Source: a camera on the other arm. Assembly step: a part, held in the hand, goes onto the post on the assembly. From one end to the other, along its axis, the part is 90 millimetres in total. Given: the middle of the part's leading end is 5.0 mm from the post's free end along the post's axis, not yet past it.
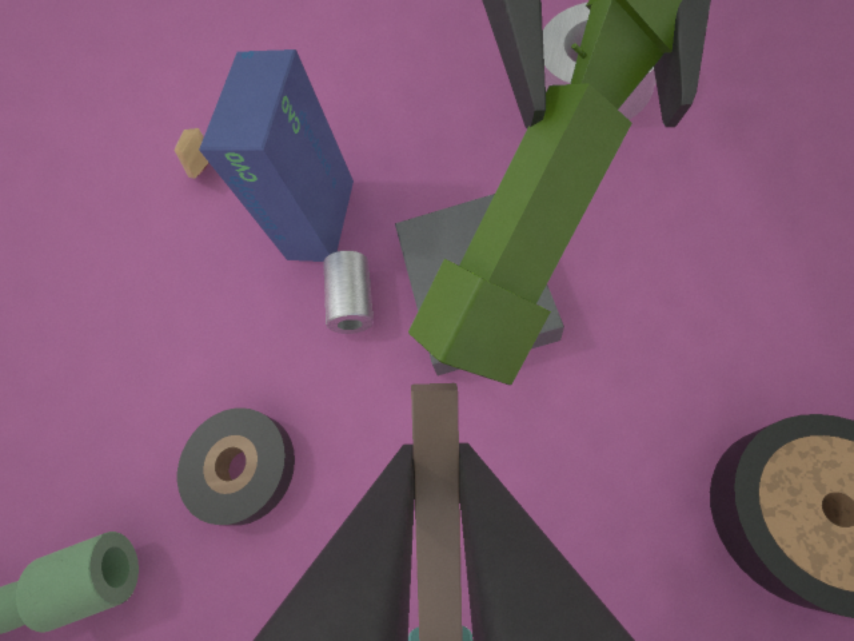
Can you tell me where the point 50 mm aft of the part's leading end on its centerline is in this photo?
[596, 92]

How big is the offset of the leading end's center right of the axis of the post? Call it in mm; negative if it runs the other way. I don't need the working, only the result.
4.6

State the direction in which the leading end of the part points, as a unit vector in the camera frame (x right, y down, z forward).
[-0.44, 0.89, 0.15]

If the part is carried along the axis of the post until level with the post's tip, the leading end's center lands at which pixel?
[459, 386]

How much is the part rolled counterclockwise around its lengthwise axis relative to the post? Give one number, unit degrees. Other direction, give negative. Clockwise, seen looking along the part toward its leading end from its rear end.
28

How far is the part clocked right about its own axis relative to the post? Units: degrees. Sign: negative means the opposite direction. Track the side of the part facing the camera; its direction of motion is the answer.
28

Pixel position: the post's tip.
[434, 387]

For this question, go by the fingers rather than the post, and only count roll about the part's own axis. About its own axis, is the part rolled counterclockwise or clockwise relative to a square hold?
counterclockwise

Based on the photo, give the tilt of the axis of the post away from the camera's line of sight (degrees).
73 deg

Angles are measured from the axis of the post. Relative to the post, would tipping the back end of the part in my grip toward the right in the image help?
No

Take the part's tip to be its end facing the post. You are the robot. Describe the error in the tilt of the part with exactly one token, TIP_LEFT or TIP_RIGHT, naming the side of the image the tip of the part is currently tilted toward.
TIP_LEFT
